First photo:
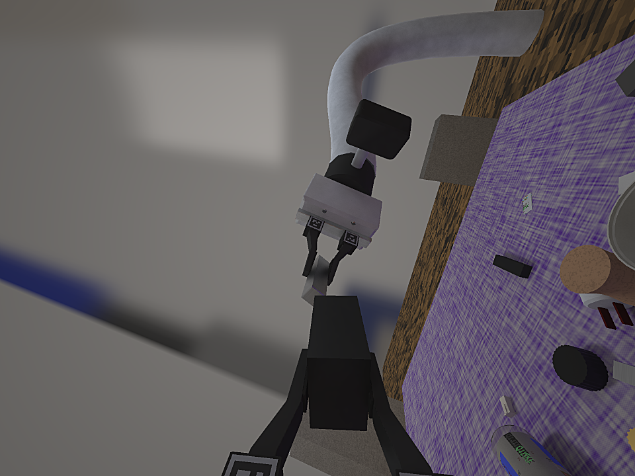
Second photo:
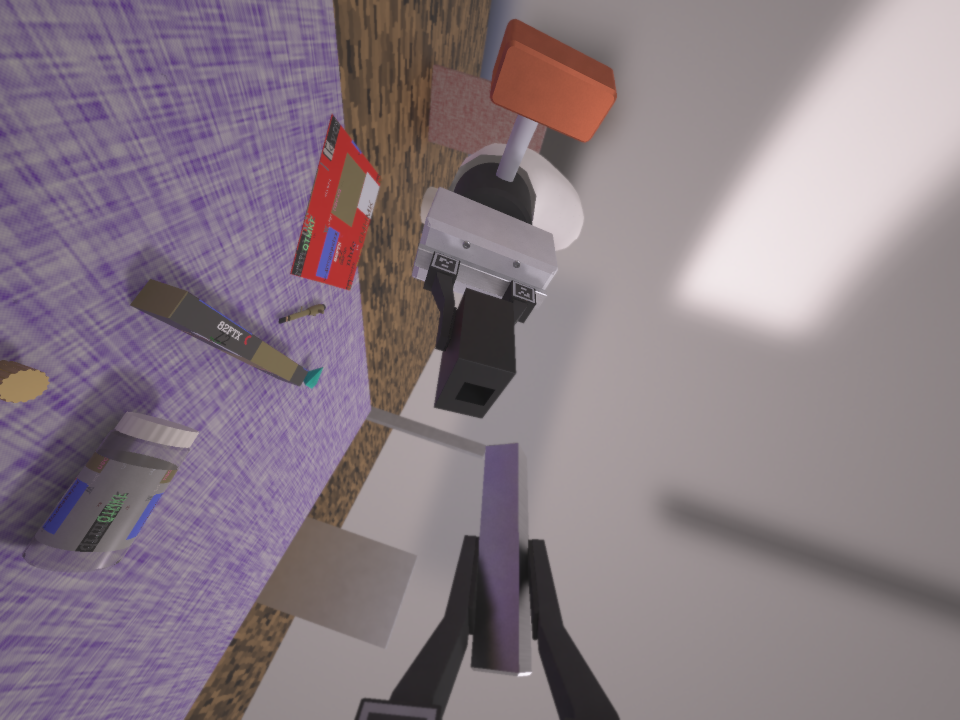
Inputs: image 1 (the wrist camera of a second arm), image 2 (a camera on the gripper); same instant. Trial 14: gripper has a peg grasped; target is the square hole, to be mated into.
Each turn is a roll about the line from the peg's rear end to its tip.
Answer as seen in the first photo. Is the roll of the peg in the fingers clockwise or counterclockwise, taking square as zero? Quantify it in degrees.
Clockwise, 17°
